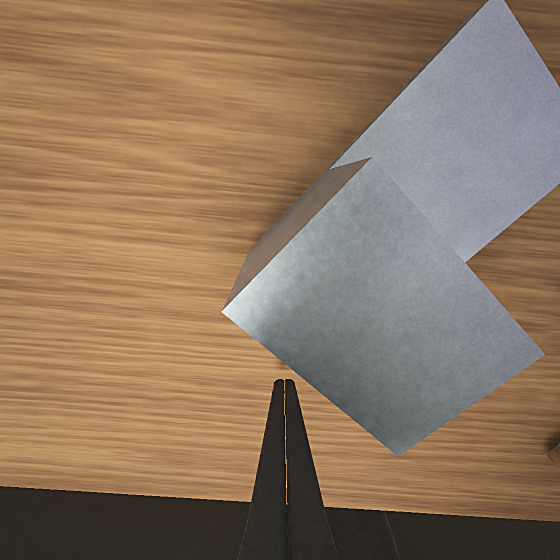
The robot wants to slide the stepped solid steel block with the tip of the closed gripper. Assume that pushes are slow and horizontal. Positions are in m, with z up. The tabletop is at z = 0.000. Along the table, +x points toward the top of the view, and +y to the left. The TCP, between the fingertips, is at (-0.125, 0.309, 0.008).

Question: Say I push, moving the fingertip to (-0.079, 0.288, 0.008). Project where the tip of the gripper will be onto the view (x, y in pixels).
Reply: (338, 285)

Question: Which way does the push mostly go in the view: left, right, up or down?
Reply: up

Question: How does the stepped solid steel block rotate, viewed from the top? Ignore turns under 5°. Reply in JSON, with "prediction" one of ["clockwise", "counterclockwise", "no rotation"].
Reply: {"prediction": "no rotation"}
